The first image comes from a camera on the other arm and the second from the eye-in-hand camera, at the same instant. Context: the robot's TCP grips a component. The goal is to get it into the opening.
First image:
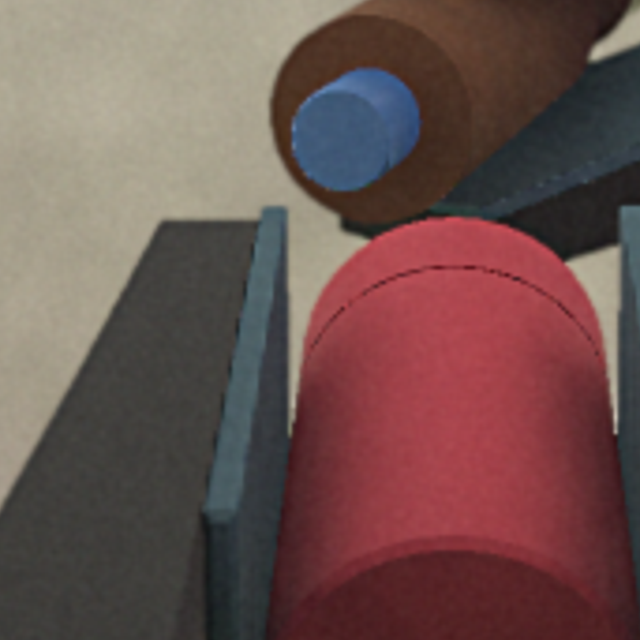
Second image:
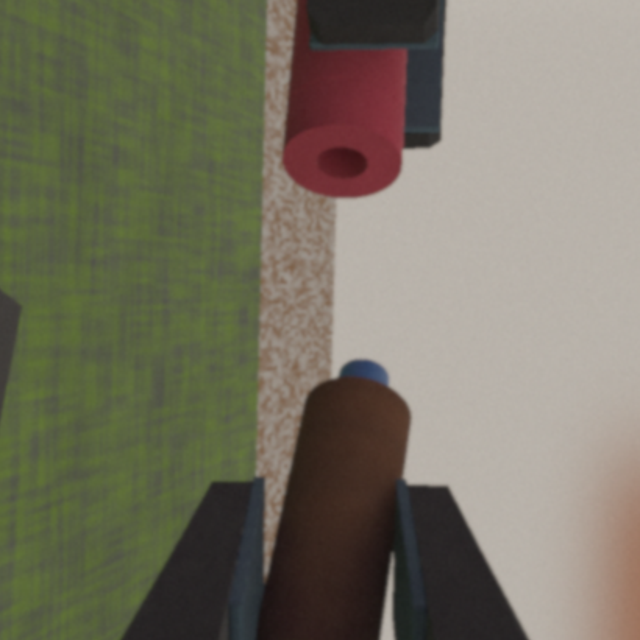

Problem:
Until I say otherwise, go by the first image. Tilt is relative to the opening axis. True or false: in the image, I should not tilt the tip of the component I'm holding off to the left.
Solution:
True
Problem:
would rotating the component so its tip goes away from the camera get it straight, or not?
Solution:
yes
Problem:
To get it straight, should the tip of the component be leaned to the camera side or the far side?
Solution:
Lean it 3.3° to the far side.
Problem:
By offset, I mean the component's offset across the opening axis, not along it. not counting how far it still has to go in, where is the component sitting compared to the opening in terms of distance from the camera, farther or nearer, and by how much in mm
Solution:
nearer, 2.8 mm
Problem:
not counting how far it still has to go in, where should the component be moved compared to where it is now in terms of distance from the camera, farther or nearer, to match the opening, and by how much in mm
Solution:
farther, 2.8 mm
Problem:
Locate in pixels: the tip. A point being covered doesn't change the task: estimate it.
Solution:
[340, 140]
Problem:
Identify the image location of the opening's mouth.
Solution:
[453, 362]
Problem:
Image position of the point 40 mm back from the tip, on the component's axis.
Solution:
[524, 8]
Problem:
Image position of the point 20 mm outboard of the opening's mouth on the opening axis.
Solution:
[453, 221]
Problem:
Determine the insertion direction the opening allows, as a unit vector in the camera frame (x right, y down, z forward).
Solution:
[0.00, 0.22, -0.98]
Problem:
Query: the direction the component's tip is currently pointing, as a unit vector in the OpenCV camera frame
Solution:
[-0.26, 0.14, -0.96]
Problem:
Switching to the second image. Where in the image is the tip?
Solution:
[364, 375]
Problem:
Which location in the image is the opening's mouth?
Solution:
[342, 163]
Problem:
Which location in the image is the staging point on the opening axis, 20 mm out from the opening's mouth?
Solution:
[332, 317]
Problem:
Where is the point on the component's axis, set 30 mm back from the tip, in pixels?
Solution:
[321, 616]
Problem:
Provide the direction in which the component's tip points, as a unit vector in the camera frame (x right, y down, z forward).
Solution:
[0.14, -0.71, 0.69]
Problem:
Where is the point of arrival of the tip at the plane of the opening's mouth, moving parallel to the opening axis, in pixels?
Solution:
[373, 193]
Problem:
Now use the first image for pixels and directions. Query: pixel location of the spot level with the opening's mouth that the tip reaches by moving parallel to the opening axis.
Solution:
[322, 295]
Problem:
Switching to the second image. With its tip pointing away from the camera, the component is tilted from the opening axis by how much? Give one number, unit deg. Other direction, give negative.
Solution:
+14.4
